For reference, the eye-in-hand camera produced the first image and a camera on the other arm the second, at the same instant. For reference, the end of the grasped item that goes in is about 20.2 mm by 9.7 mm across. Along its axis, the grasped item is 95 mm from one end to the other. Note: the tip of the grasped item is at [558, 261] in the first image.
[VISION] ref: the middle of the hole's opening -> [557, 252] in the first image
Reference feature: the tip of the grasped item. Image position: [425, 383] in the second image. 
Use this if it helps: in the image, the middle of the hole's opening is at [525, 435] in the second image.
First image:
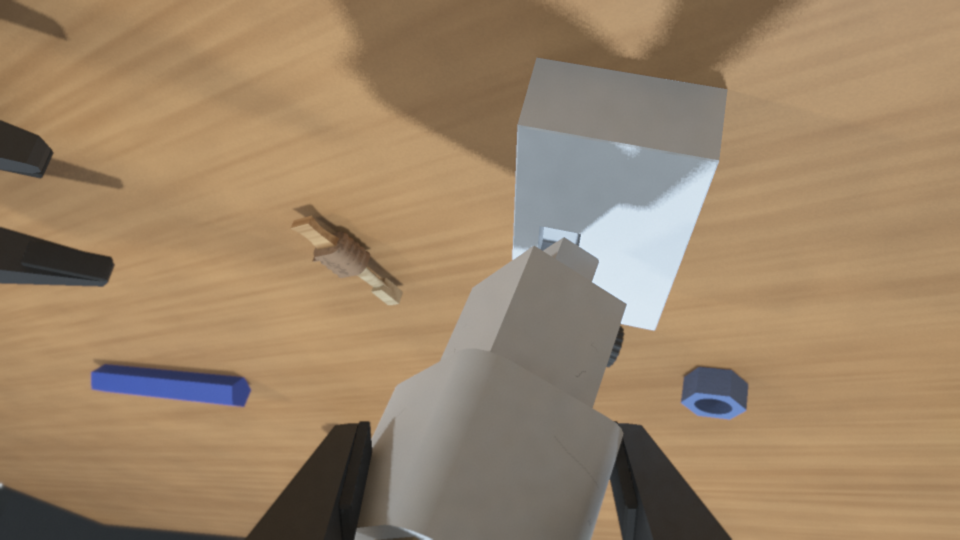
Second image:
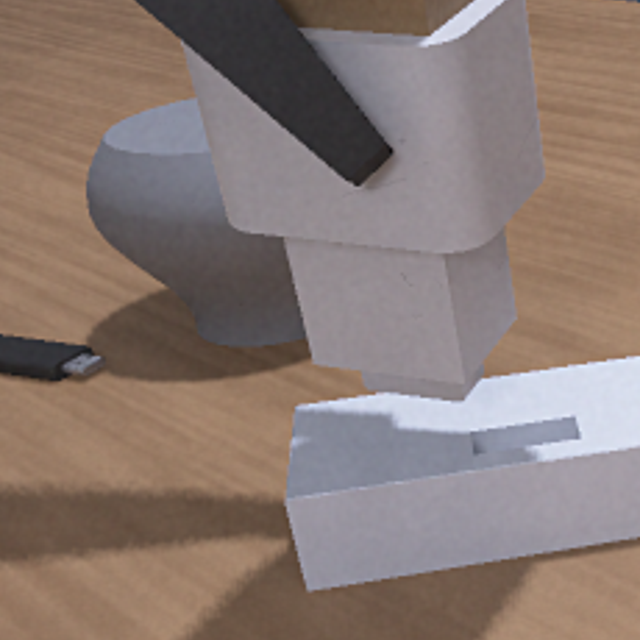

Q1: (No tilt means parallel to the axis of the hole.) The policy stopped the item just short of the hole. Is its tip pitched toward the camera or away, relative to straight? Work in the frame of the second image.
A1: Its tip is pitched away from the camera.

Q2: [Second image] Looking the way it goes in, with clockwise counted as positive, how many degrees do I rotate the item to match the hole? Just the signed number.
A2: -28

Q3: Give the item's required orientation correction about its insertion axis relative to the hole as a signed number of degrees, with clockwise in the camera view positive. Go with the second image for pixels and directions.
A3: -28°

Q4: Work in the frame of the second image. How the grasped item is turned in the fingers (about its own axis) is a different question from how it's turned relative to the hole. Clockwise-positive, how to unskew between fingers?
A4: -28°

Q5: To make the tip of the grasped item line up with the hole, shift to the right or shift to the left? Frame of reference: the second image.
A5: right

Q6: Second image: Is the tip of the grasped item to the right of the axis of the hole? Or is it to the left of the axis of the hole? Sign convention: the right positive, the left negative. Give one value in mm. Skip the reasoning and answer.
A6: -17
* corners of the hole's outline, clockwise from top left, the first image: [539, 226], [581, 234], [573, 277], [535, 270]
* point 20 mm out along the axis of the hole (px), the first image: [541, 321]
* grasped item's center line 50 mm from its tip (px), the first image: [479, 465]
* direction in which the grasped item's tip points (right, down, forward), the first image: [0.35, -0.81, 0.47]
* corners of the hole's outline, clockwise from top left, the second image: [470, 431], [575, 416], [581, 438], [473, 455]
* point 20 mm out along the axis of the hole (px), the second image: [510, 339]
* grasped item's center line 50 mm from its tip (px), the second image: [377, 127]
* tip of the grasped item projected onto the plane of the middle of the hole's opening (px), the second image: [436, 444]
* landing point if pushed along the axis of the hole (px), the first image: [569, 215]

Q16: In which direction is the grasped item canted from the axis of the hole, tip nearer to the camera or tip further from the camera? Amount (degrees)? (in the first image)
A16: nearer, 1°

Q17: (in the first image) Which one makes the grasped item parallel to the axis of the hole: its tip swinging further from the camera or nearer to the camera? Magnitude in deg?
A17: further, 1°
